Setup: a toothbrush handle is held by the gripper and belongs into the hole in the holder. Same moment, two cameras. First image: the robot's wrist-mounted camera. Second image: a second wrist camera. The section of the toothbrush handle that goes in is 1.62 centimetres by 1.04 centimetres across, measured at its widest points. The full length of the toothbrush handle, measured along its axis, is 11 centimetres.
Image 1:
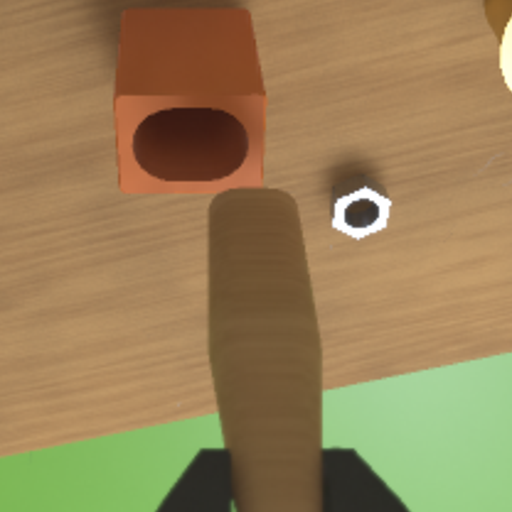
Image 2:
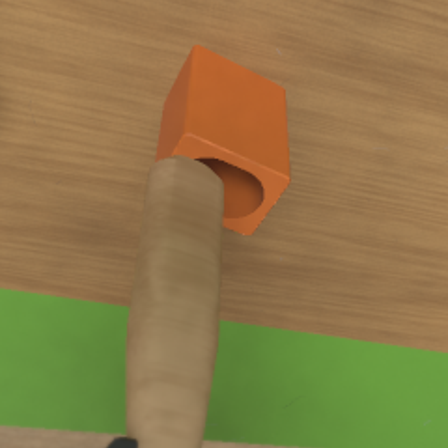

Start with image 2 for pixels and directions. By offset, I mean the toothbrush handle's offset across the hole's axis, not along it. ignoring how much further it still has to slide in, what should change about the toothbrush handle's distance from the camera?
make it farther
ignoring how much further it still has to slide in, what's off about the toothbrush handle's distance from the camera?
it's too close
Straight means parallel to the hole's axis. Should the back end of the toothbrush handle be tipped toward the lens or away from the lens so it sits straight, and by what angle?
Toward the lens, 5°
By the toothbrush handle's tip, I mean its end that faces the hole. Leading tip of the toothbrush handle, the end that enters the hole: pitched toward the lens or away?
Toward the lens
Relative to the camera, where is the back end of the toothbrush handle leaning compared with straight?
Away from the camera
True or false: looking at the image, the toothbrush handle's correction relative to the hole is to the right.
True
